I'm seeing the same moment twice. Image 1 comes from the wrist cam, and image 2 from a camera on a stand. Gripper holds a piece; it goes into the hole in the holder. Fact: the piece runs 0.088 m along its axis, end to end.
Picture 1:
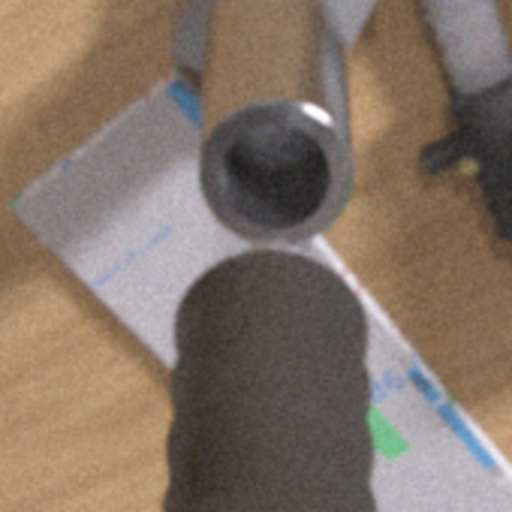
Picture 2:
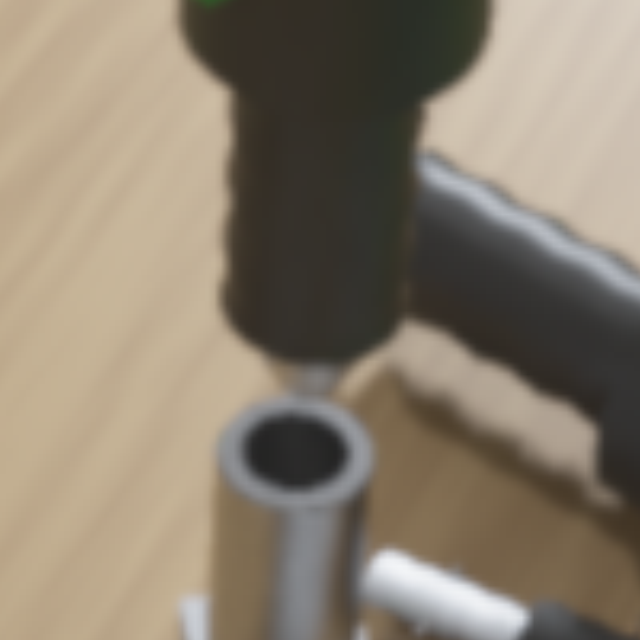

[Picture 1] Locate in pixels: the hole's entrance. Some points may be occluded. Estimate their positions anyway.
(276, 178)
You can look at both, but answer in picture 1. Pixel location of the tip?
(272, 265)
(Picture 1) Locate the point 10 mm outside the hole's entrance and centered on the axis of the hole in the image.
(277, 230)
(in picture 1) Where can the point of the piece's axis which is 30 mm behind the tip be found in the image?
(270, 452)
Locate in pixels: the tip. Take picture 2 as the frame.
(307, 378)
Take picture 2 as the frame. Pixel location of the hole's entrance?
(295, 451)
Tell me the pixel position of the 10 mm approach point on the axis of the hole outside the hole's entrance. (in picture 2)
(299, 388)
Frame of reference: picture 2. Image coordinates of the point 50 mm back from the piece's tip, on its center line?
(332, 36)
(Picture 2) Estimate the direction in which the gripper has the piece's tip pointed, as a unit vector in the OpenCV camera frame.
[0.05, 0.68, 0.73]
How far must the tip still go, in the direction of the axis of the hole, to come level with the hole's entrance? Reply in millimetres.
14 mm
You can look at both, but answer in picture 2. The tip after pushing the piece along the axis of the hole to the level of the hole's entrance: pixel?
(301, 464)
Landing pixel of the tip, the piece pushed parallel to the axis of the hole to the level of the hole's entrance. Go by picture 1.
(271, 194)
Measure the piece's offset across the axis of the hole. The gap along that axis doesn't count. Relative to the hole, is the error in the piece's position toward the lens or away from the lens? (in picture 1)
Away from the lens
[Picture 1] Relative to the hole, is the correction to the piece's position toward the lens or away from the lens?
Toward the lens
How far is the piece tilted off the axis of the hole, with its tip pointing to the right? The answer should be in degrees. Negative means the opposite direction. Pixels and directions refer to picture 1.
1
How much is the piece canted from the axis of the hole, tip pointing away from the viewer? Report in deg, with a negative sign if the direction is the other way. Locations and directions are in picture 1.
0
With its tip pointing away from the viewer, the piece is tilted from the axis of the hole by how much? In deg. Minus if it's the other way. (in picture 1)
0
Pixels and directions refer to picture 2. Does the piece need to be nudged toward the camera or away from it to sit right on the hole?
Away from it
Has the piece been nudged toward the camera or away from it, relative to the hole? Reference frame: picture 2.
Toward it
